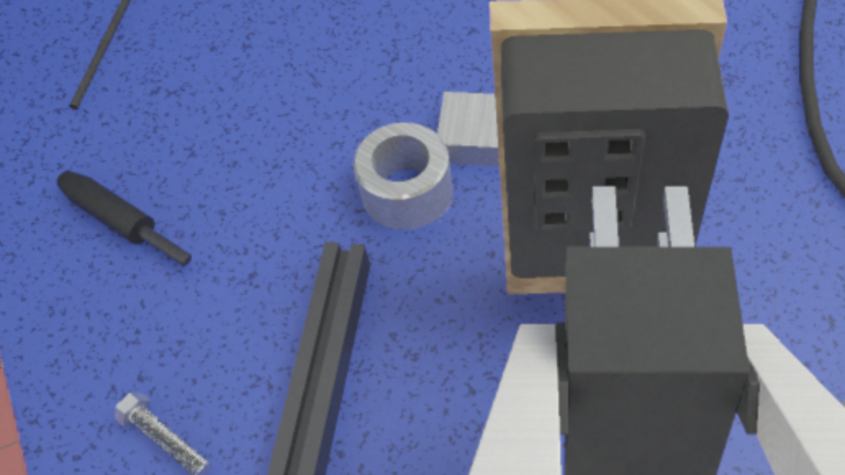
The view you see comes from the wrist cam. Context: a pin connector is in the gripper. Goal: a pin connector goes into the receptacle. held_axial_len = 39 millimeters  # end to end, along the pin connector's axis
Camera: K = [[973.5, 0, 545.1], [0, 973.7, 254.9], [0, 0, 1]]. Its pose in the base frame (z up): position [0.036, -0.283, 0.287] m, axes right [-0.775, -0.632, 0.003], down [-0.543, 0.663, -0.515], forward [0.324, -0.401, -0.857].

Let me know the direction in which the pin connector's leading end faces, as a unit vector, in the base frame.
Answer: [0.63, -0.77, -0.12]

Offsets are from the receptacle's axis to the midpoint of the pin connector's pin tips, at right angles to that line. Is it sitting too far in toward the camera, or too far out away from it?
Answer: Too far in toward the camera

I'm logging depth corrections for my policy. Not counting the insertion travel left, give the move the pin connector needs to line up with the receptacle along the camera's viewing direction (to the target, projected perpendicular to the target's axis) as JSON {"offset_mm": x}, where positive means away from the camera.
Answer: {"offset_mm": 13}

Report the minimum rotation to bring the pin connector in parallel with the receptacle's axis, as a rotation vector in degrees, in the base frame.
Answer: [-5, -5, 3]

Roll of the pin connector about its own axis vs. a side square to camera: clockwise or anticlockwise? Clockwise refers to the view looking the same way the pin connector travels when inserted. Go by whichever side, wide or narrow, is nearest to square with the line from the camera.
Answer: Clockwise

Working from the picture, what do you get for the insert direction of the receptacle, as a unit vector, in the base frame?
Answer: [0.67, -0.74, 0.00]

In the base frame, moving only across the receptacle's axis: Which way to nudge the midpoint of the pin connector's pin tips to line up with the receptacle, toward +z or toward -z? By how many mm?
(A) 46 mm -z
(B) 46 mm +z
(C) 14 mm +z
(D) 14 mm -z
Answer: D

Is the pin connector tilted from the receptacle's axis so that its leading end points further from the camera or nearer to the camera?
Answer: Further

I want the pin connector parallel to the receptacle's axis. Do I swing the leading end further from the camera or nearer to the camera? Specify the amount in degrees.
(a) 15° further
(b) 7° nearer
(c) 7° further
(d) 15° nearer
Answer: b
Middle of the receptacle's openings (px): [586, 187]
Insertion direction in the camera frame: [-0.05, -0.86, 0.51]
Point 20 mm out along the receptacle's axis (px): [593, 273]
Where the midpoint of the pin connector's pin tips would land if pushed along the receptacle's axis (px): [623, 143]
